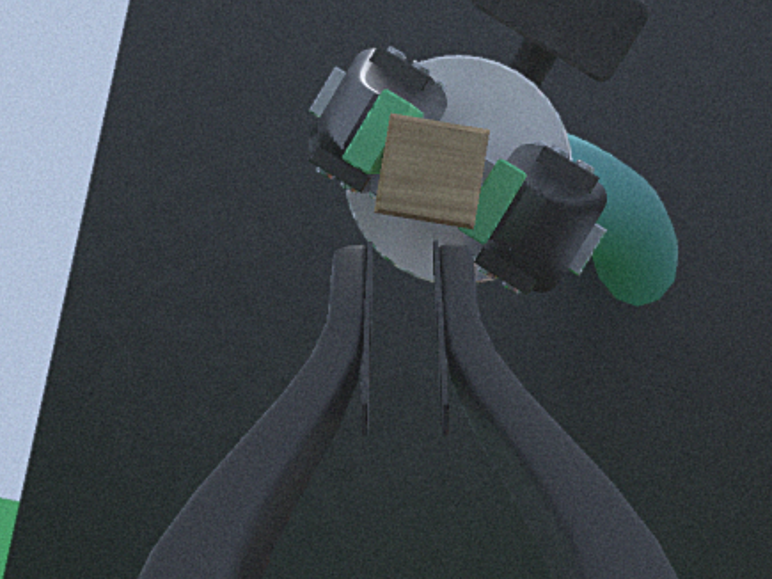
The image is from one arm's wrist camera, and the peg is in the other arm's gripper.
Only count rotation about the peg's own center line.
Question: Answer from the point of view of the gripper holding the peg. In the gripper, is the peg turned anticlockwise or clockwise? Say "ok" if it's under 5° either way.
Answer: Clockwise
